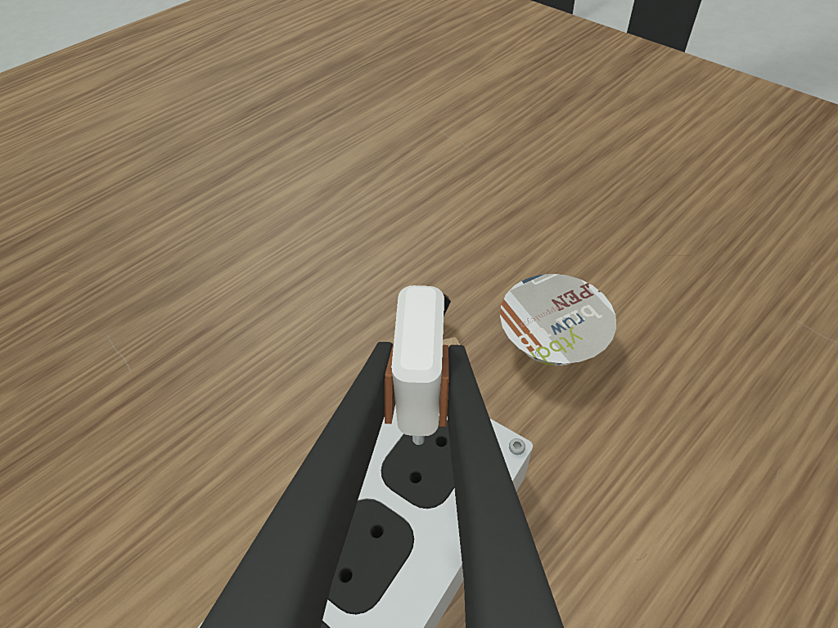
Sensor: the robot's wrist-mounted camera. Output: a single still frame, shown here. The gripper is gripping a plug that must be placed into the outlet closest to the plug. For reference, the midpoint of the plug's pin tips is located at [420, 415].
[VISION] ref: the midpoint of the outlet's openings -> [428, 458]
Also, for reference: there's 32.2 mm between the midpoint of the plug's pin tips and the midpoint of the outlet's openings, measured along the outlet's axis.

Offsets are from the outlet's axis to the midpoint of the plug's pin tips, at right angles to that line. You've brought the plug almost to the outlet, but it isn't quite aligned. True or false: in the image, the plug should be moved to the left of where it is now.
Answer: False

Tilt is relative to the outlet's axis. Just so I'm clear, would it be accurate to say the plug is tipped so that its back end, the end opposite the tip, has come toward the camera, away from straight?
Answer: Yes

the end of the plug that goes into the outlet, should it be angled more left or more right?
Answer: right

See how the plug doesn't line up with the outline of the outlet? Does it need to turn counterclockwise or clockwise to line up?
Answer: clockwise

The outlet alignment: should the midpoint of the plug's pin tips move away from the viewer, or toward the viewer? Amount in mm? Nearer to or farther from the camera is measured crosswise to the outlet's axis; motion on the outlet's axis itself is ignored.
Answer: 3.1 mm toward

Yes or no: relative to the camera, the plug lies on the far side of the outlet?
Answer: Yes
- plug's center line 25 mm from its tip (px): [419, 384]
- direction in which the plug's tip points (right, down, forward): [0.00, 0.56, 0.83]
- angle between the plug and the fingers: 52°
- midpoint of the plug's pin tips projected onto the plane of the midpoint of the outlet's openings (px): [424, 452]
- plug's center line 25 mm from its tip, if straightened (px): [416, 379]
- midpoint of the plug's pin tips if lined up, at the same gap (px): [425, 422]
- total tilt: 5°
